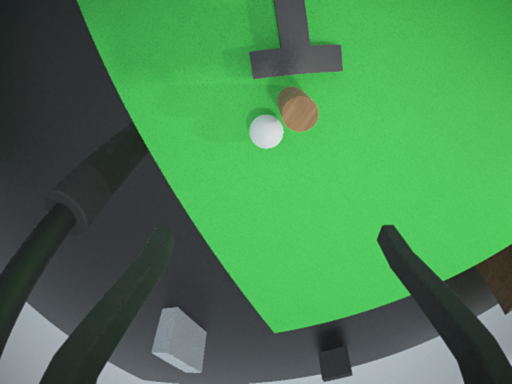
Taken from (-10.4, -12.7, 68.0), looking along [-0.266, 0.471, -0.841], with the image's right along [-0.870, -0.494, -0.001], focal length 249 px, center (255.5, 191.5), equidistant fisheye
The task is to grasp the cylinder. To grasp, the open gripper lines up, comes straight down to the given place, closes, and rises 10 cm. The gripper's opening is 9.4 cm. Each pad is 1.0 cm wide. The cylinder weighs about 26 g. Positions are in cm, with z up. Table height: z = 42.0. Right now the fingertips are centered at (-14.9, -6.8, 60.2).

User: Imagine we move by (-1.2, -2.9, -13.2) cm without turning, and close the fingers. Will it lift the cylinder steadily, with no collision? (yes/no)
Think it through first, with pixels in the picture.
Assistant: Open fingertips: (241, 111) and (347, 115)
Their height above the table: 5.0 cm
Way in: clear.
The fingers overlap it by 0.4 cm from their tips.
Width at the pads: 3.1 cm
Once gripped, the pads press on it head-on.
Weight: about 26 g
Center of mass: (295, 107), 0.1 cm horizontally from the middle of where it's gripped
The pads can hold that.
Answer: yes
